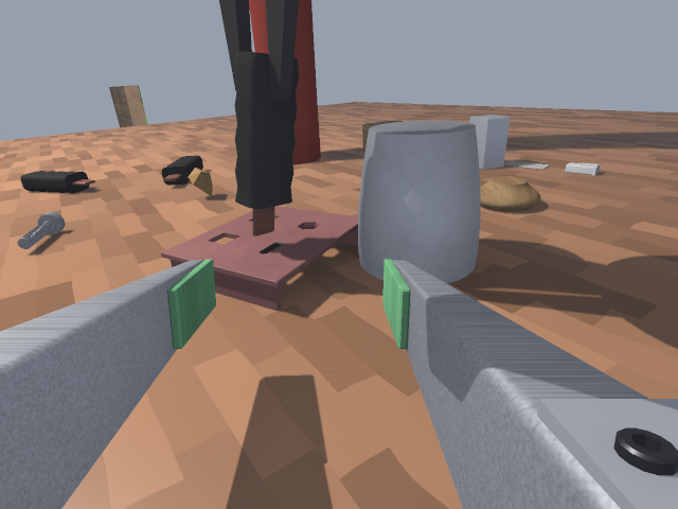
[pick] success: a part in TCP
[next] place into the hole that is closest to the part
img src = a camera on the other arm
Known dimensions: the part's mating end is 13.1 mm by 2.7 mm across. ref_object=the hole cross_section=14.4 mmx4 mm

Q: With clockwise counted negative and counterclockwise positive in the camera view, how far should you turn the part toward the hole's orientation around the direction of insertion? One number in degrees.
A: +11°
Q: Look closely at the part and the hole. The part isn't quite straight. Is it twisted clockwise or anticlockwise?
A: clockwise
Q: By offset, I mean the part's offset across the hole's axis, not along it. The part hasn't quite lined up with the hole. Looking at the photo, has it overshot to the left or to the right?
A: It has overshot to the left.
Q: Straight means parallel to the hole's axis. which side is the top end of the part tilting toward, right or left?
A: right
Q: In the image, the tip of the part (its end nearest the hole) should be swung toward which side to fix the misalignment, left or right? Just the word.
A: right
